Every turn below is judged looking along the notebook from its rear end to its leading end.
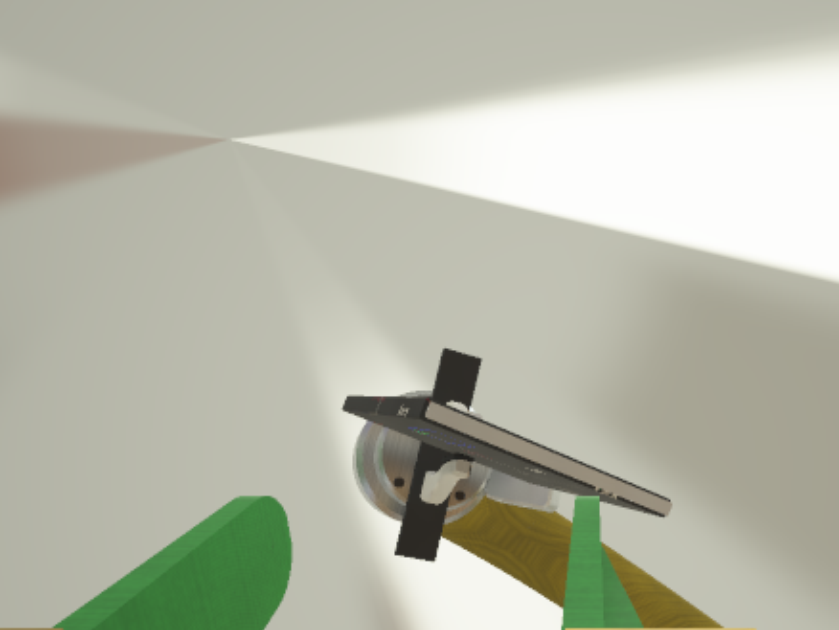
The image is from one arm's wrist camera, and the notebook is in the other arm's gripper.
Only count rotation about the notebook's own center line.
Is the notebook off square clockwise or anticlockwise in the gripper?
anticlockwise

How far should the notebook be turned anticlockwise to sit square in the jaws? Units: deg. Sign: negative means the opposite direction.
-7
